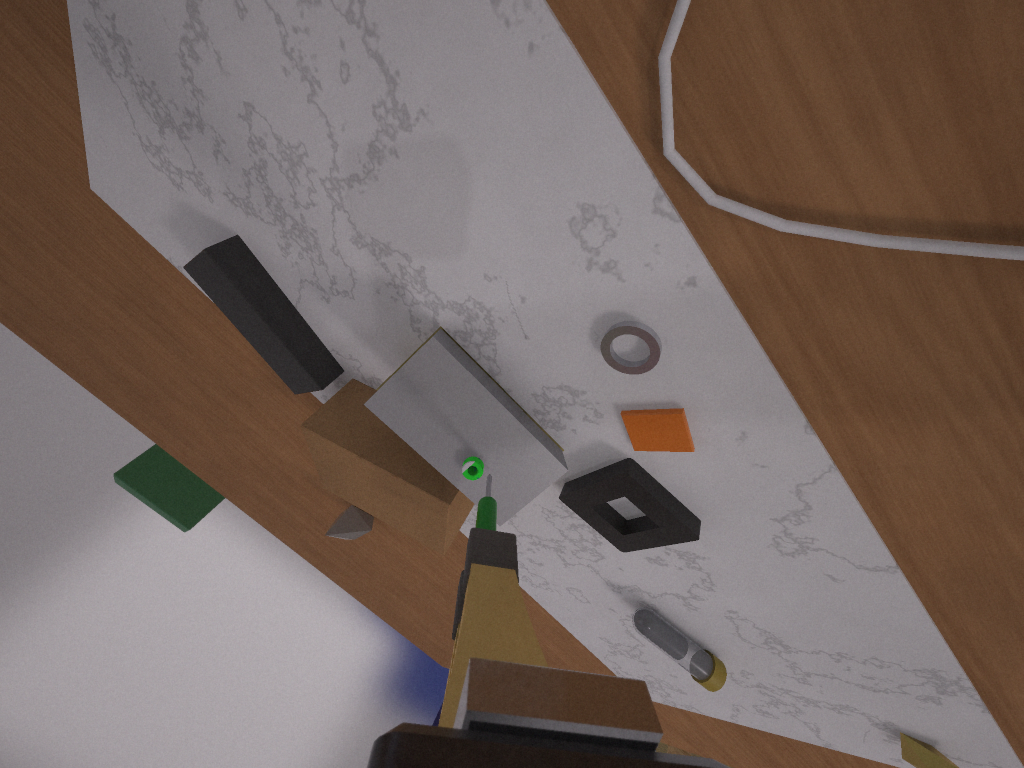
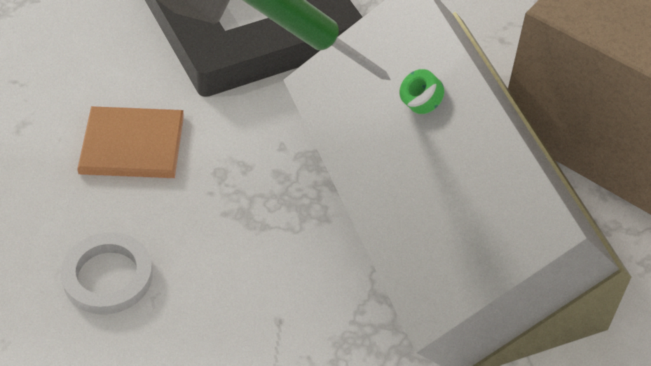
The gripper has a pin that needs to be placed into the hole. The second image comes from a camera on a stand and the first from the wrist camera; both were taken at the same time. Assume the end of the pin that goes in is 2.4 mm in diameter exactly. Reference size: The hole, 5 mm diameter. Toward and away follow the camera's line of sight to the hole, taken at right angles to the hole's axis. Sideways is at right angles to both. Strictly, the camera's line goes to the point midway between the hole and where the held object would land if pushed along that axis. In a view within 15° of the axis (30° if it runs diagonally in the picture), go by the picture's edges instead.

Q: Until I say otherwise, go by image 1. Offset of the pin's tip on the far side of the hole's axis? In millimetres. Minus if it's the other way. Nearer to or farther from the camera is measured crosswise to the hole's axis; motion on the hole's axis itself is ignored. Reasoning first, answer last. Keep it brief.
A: Image 1: tip at [489, 474], hole at [472, 471]
Image 2: tip at [390, 79], hole at [416, 86]
Let g be the gap along the axis, d the offset away from image 1's camera, and s the offset to the right in image 1
s ≈ 8.4 mm
In image 1 it looks 0.3 mm out along the axis: 0.49 g + 0.87 d - 0.04 s = 0.3
In image 2 it looks 3.2 mm across the axis (down is positive): -0.89 d + 0.45 s = 3.2
Solving: g = 0.1 mm, d = 0.7 mm
=> 0.7
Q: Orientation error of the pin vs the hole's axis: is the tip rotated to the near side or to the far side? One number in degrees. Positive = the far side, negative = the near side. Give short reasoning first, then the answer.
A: Tip at [489, 474]
30 mm back along its center line: [487, 504]
If it were straight, that would be at [487, 510]
The difference has a component of 5.7 px to the near side
At about 2.13 px/mm, that's 5.7 / 2.13 = 2.7 mm
Its tail end leans asin(2.7 / 30) = 5° that way, so its tip points to the far side
=> 5
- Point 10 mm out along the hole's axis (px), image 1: [470, 481]
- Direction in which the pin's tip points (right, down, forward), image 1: [-0.03, -0.20, 0.98]
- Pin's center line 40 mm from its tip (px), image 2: [300, 18]
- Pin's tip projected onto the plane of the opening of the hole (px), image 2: [390, 80]
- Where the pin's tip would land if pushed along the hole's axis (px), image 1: [489, 473]
